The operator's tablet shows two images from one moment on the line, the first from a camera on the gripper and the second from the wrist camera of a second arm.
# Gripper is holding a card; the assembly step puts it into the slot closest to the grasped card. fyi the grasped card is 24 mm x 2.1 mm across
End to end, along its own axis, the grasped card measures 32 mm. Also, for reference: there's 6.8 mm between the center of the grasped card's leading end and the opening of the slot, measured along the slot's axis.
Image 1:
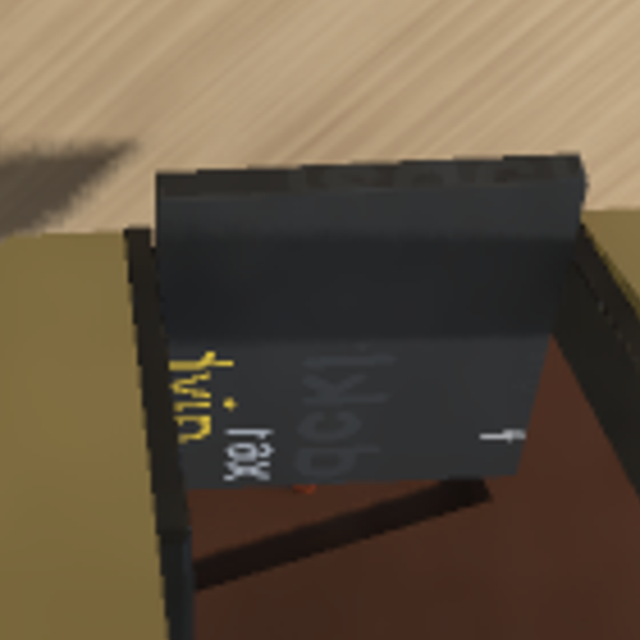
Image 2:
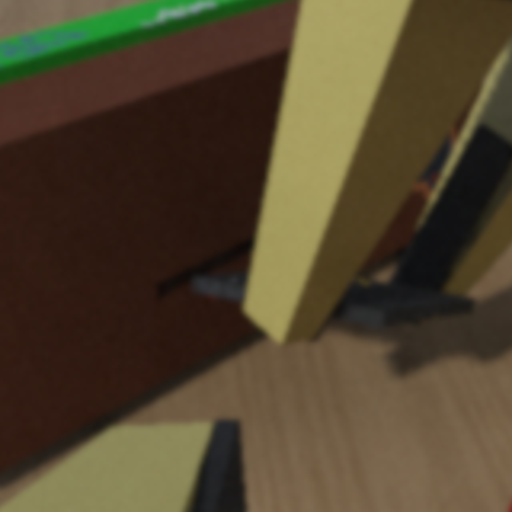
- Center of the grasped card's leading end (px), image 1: (334, 470)
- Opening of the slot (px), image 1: (325, 533)
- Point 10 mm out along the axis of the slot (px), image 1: (334, 458)
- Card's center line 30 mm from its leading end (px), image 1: (368, 197)
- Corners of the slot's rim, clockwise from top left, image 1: (152, 567), (477, 467), (493, 499), (164, 602)
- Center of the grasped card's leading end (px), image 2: (245, 278)
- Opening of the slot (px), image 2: (211, 265)
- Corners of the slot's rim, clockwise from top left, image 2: (155, 284), (261, 233), (262, 248), (157, 301)
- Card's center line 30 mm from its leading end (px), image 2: (418, 309)
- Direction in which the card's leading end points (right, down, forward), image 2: [-0.85, -0.07, 0.52]
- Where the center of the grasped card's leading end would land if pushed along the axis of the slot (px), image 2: (209, 271)
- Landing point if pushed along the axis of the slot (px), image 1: (327, 520)
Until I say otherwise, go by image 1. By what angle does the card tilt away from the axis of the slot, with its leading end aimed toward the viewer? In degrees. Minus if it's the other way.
0
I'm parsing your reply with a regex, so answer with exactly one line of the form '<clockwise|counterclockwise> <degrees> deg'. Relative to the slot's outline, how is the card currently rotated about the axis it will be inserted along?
clockwise 15 deg
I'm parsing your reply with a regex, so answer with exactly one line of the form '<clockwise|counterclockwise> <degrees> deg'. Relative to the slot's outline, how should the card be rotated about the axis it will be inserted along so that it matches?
counterclockwise 15 deg
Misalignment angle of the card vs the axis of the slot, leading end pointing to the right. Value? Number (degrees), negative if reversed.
0
